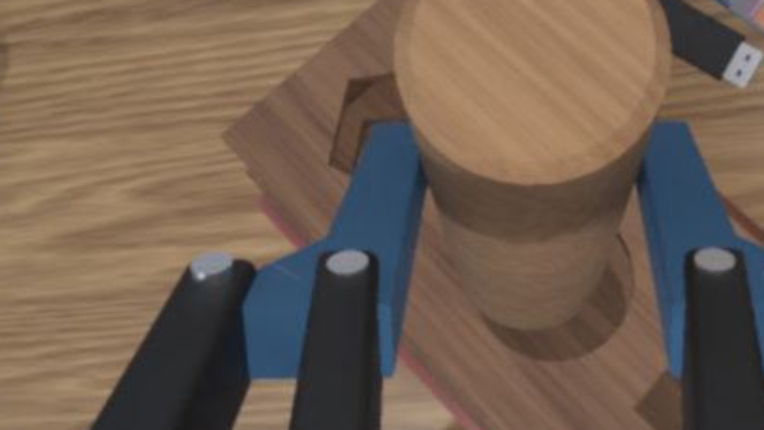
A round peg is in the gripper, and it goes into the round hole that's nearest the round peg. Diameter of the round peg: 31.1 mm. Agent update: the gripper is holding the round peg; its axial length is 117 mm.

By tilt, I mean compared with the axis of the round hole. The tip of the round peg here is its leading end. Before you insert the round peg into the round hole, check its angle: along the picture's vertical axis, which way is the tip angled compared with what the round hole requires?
Up

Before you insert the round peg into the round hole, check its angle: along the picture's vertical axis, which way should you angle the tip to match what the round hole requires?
Down

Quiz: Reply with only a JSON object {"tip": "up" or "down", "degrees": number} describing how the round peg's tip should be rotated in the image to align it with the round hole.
{"tip": "down", "degrees": 3}

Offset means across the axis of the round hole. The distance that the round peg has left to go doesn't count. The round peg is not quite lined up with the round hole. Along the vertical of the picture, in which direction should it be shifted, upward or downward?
Downward

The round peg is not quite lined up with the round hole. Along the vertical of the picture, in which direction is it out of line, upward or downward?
Upward

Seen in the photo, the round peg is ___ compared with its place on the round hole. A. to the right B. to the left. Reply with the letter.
B

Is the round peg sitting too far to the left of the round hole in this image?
Yes

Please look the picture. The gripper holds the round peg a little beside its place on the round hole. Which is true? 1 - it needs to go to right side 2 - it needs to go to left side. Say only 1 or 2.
1
